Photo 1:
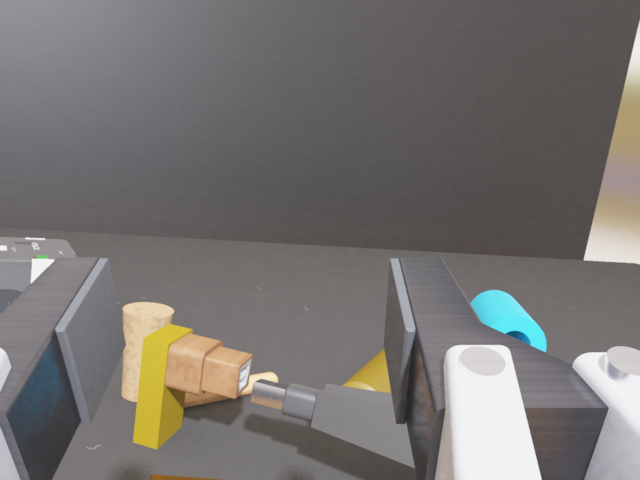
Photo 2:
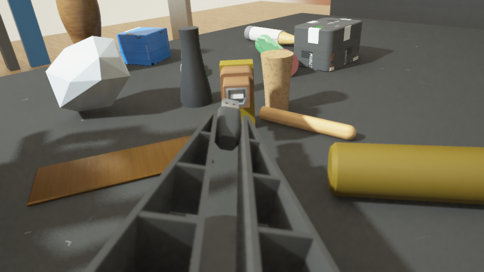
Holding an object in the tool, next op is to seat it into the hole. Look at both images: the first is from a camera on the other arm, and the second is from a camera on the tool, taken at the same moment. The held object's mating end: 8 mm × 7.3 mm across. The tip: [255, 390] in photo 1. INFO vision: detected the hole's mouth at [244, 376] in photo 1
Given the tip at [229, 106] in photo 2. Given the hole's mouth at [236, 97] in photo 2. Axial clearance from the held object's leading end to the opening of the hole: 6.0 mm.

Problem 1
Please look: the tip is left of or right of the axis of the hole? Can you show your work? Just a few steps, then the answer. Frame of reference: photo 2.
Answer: Tip at [229, 106], hole at [236, 97]
Gap along the axis ≈ 6.0 mm
Pushed straight in, it lands at [229, 101]
Its miss has a component of 7.3 px left
Scale that way ≈ 1.98 px/mm
Offset = 7.3 / 1.98 = 3.7 mm
Answer: Left
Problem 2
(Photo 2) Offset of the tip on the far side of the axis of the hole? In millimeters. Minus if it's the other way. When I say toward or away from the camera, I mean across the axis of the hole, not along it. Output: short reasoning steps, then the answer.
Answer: Photo 2: tip at [229, 106], hole at [236, 97]
Photo 1: tip at [255, 390], hole at [244, 376]
Let g be the gap along the axis, d the offset away from photo 2's camera, and s the offset to the right in photo 2
s ≈ -3.7 mm
In photo 2 it looks 4.5 mm out along the axis: 0.36 g + 0.93 d + 0.03 s = 4.5
In photo 1 it looks 5.0 mm out along the axis: 0.96 g + 0.1 d + 0.28 s = 5.0
Solving: g = 6.0 mm, d = 2.6 mm
Answer: 2.6
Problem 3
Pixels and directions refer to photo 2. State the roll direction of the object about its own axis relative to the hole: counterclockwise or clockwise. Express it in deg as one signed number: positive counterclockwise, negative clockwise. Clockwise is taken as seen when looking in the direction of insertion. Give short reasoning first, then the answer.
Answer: Across its tip, its midline runs from [221, 104] to [237, 107]
Matched to the hole, that would run from [221, 106] to [237, 105]
So it's rolled about 13° clockwise
Answer: -13
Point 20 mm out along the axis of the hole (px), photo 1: [296, 389]
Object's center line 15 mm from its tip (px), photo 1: [295, 400]
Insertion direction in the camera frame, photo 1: [-0.96, -0.18, 0.22]
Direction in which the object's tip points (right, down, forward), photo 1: [-0.96, -0.18, 0.22]
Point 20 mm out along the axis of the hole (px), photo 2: [236, 113]
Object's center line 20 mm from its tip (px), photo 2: [228, 123]
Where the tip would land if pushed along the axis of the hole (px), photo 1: [239, 386]
